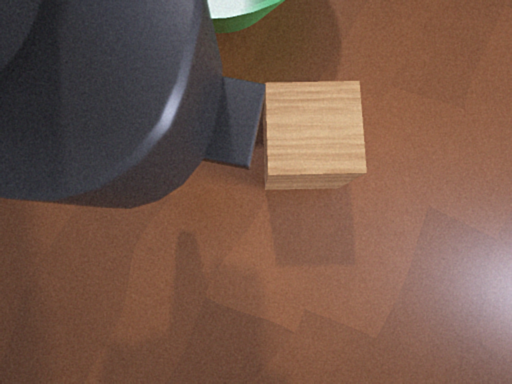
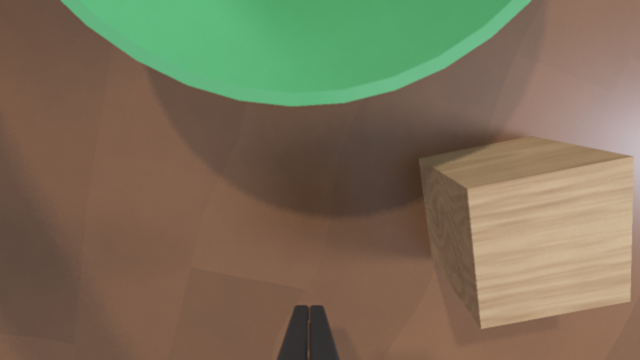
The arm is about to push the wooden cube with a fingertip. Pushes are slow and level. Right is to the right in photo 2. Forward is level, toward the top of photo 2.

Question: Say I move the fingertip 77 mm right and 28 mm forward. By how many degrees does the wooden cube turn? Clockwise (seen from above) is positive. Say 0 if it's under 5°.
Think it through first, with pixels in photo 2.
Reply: The push goes from [309, 312] to [522, 242].
In photo 2, it goes mostly right.
The center of mass is at [509, 219]. Projected to the push's height, it's at [535, 236].
The push's line passes through the center of mass.
Pushing right, through the center of mass, slides it with almost no turn.
Answer: 0
